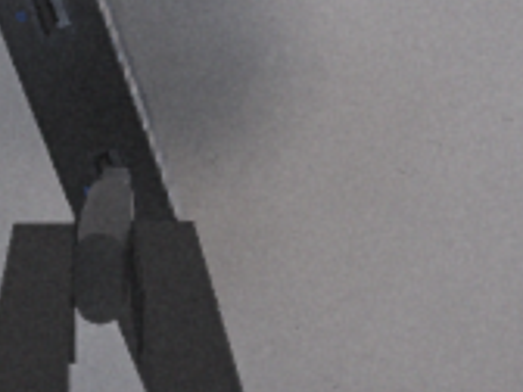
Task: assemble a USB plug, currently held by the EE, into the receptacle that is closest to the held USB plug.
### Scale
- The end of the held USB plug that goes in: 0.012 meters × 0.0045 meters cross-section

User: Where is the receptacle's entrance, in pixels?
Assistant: [114, 181]
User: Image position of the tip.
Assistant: [116, 198]
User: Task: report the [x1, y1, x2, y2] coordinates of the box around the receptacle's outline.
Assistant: [91, 148, 137, 213]
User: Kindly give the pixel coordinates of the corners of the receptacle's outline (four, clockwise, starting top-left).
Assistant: [91, 156], [116, 148], [137, 205], [113, 213]
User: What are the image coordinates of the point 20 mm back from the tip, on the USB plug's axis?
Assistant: [106, 244]
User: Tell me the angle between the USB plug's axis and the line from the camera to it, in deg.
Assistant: 22°
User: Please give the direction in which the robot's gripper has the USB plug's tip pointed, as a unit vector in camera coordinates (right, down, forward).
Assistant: [0.11, -0.22, 0.97]
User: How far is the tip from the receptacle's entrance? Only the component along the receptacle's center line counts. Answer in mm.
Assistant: 12.2 mm
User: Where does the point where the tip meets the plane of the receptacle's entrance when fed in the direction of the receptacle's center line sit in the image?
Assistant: [114, 174]
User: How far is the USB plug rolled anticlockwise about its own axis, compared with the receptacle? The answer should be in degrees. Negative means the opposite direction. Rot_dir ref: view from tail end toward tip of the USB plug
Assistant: -20
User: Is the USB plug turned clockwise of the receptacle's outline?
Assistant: Yes.
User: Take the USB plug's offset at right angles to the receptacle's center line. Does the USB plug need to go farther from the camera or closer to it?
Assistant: Farther from the camera, by 1.3 mm.
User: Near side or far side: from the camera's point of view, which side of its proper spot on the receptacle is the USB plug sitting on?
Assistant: Near side
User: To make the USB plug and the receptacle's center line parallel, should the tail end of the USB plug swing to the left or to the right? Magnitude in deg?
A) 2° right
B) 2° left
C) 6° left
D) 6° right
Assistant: D
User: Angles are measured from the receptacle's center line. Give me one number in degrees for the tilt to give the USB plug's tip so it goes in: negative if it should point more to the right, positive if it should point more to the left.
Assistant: +6°
